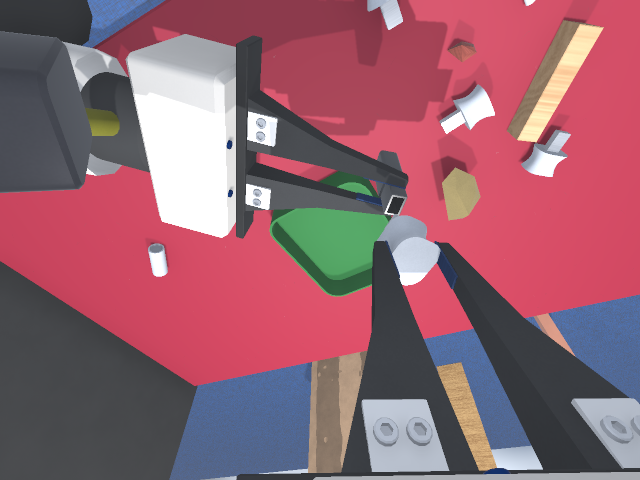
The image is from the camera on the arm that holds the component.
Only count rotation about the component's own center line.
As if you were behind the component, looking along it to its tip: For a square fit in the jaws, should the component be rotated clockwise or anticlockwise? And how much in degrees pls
24 deg anticlockwise
